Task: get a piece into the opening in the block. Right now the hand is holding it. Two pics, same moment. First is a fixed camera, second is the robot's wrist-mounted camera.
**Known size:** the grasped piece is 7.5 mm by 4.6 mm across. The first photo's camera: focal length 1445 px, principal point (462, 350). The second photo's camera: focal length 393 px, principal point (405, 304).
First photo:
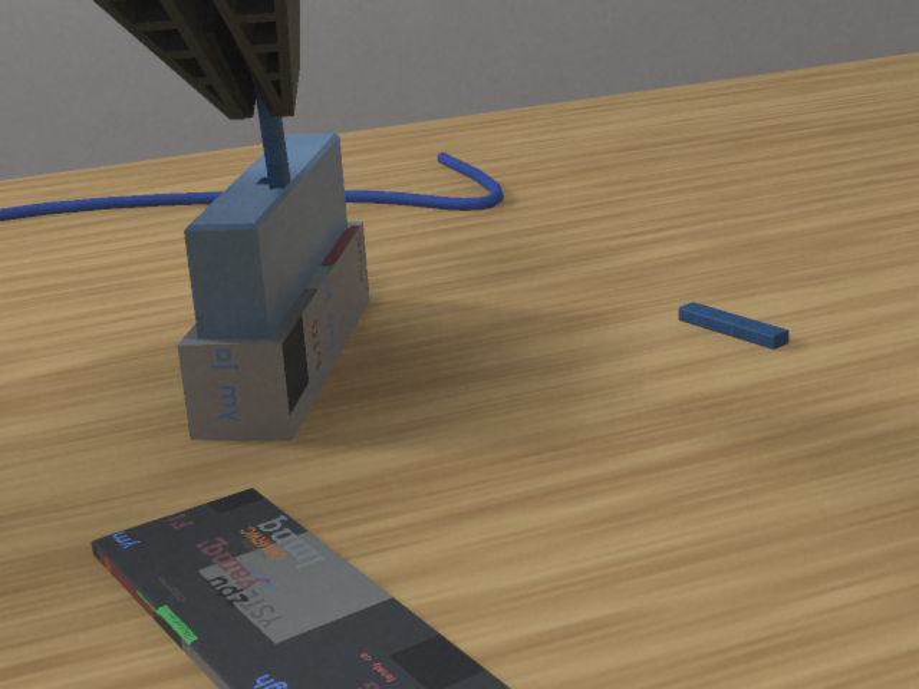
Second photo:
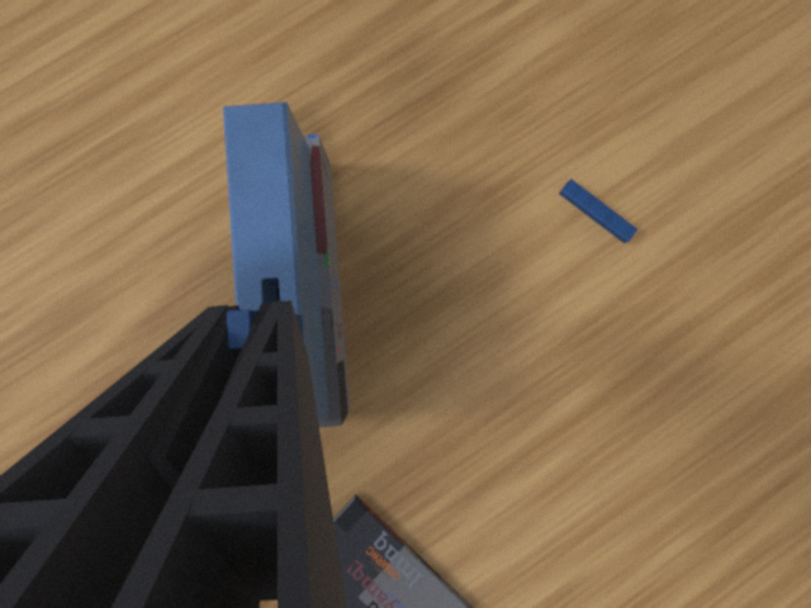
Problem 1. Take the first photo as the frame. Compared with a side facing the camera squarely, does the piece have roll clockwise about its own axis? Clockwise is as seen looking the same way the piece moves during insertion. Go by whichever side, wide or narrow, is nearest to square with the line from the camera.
Yes
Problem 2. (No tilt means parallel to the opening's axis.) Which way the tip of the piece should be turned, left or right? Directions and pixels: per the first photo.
It should be turned to the left.
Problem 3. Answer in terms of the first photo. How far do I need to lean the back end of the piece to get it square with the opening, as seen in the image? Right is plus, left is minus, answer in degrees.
2.2°
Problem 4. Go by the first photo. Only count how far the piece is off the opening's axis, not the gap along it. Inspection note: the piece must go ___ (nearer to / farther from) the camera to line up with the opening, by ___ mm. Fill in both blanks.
Farther from, 12.9 mm
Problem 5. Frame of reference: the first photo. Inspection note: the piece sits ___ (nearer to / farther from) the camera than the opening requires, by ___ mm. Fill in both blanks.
Nearer to, 12.9 mm
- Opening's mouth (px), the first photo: (267, 180)
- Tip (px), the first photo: (280, 185)
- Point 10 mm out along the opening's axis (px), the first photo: (263, 146)
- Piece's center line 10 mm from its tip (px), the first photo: (275, 150)
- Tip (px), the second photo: (295, 327)
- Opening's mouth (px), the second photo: (270, 291)
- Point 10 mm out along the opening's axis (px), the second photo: (259, 288)
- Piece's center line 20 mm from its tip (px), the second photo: (271, 328)
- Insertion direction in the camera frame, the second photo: [-0.03, 0.06, 1.00]
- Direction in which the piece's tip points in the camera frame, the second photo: [0.01, 0.05, 1.00]
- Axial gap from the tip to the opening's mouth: 1.5 mm
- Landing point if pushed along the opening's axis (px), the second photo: (296, 327)
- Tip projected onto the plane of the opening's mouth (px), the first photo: (280, 190)
